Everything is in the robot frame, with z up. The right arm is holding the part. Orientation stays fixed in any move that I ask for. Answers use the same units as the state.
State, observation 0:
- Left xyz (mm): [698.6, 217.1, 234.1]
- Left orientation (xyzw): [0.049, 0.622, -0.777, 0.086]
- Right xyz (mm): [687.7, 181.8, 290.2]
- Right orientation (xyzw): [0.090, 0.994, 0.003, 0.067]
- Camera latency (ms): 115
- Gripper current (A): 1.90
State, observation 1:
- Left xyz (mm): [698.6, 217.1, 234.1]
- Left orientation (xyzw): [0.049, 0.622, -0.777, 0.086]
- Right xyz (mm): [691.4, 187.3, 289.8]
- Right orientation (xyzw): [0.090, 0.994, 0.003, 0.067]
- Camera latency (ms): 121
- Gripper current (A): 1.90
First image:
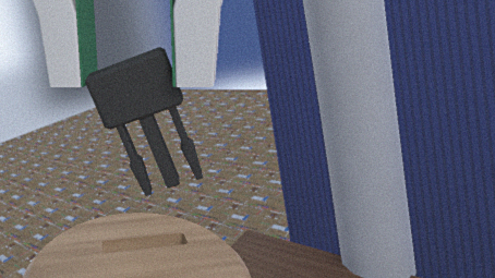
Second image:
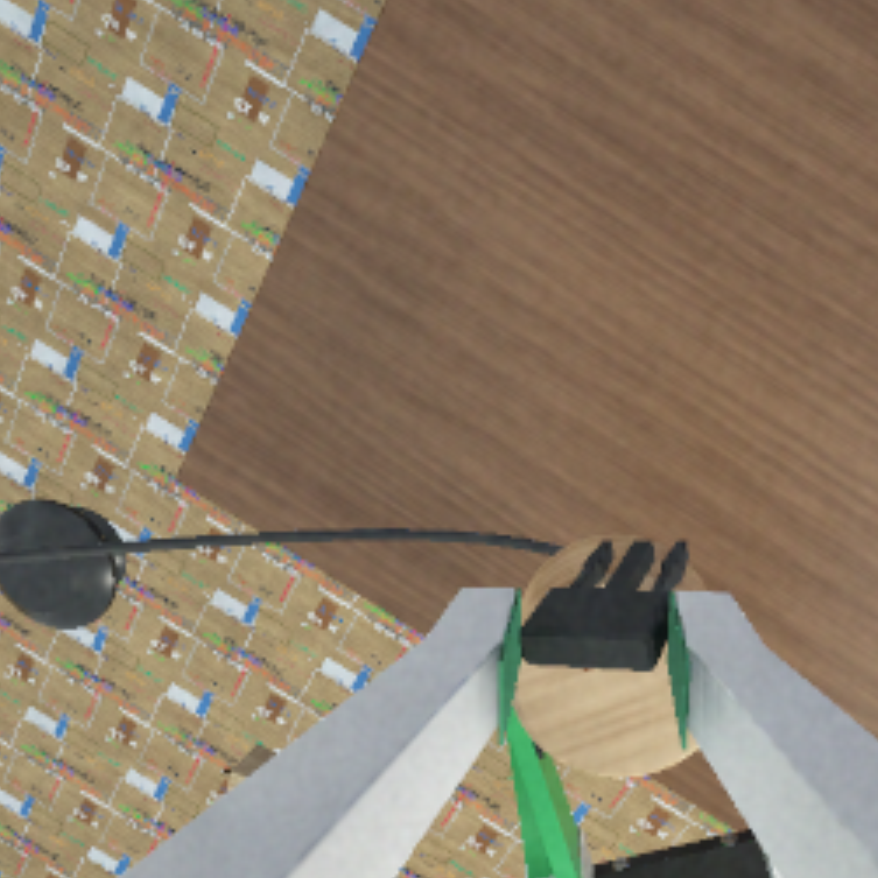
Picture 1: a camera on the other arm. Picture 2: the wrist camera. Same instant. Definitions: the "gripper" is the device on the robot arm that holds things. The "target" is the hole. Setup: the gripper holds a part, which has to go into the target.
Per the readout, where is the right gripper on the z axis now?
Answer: 289.8 mm
